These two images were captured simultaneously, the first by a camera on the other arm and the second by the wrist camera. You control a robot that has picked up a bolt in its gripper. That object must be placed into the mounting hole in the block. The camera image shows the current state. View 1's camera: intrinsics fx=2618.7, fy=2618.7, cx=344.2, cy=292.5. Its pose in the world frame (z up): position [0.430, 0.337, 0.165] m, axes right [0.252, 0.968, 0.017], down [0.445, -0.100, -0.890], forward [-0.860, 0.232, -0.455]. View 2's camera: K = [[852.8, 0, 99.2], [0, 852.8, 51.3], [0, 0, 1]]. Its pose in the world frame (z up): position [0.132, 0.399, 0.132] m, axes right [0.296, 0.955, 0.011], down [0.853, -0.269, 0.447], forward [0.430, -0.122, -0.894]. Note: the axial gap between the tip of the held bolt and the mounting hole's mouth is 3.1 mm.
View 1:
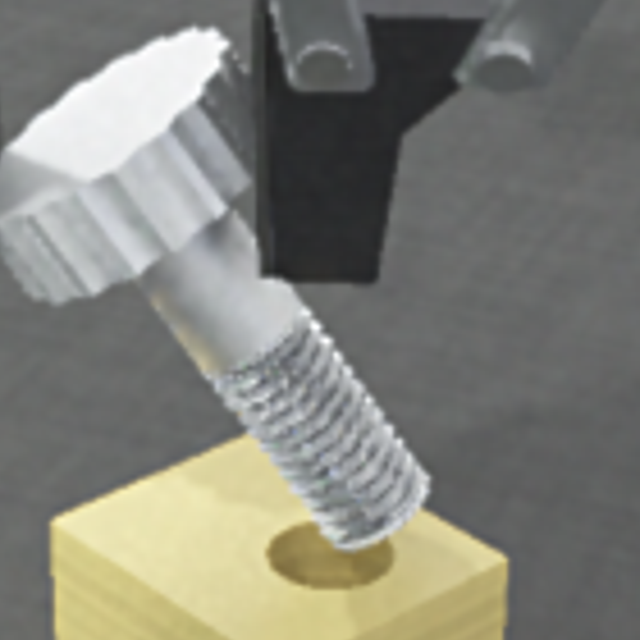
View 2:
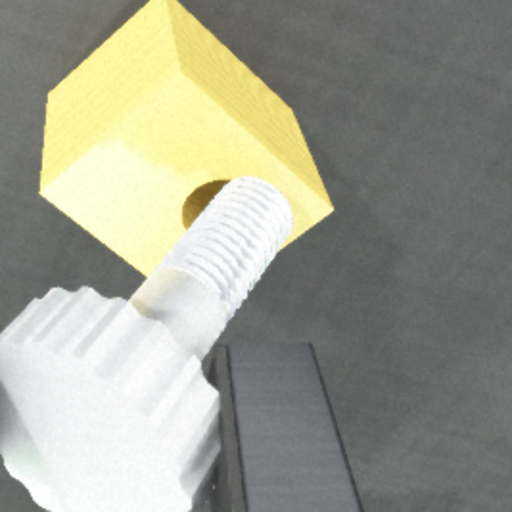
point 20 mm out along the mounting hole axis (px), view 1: (333, 378)
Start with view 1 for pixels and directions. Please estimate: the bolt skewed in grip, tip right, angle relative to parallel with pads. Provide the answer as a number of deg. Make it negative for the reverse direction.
33
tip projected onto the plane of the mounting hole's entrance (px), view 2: (254, 196)
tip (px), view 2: (257, 208)
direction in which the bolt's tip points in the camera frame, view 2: [0.54, -0.39, 0.74]
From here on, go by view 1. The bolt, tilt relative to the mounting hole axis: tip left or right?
right
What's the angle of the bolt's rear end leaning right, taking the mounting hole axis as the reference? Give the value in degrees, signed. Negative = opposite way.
-33
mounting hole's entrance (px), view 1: (330, 554)
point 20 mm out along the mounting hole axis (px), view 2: (242, 303)
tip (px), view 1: (380, 511)
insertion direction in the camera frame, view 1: [-0.02, 0.89, 0.46]
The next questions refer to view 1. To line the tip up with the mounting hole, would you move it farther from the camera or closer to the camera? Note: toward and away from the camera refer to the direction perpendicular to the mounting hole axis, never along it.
closer
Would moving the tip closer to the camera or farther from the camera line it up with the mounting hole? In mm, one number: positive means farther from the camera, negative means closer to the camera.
-3.1
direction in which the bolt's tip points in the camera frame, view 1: [0.54, 0.75, 0.38]
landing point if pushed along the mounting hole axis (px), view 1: (379, 538)
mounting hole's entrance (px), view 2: (221, 213)
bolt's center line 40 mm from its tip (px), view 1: (154, 205)
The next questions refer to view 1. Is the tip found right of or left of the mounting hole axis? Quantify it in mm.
right, 4.9 mm
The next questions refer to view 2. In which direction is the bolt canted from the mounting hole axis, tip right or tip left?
right
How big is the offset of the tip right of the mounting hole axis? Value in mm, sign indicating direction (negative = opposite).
5.5
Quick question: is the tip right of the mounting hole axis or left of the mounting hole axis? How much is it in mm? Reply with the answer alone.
right, 5.5 mm
